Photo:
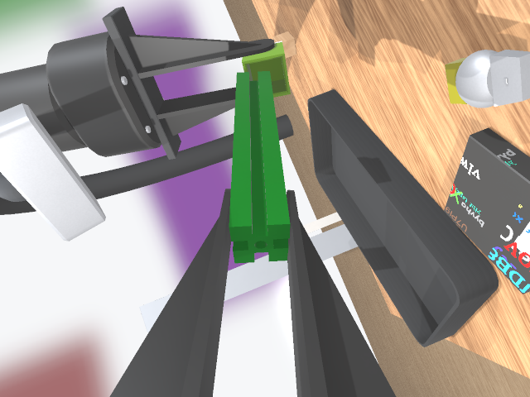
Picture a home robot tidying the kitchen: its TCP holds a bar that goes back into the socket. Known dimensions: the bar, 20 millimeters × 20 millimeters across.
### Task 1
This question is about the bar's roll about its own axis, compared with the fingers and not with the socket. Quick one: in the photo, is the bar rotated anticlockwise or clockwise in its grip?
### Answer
It's rotated anticlockwise in its grip.

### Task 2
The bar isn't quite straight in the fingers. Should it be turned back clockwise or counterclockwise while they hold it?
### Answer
It should be turned back clockwise, 3 degrees.

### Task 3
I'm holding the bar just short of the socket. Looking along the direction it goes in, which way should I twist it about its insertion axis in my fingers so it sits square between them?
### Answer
Clockwise

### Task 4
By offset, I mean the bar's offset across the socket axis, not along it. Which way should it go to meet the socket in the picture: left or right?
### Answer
Right

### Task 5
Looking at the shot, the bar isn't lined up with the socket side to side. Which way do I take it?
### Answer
Right

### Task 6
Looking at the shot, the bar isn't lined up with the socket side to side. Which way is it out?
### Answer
Left

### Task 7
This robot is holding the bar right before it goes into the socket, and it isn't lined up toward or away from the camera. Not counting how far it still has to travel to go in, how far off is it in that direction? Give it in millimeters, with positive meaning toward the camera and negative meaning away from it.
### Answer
-5 mm

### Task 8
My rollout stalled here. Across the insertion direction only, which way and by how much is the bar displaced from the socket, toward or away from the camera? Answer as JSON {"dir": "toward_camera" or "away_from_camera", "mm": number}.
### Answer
{"dir": "away_from_camera", "mm": 5}

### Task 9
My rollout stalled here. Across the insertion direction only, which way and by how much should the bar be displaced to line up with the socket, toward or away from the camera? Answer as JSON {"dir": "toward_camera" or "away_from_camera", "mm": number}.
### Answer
{"dir": "toward_camera", "mm": 5}

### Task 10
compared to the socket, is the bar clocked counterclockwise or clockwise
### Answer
clockwise

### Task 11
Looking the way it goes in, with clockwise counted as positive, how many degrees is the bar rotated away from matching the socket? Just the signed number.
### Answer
+9
